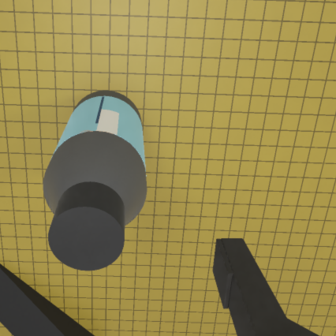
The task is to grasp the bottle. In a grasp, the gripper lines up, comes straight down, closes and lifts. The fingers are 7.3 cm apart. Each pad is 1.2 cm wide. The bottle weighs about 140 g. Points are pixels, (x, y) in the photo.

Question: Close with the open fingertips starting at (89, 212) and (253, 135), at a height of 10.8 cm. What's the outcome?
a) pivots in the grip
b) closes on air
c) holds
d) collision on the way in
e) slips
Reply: d
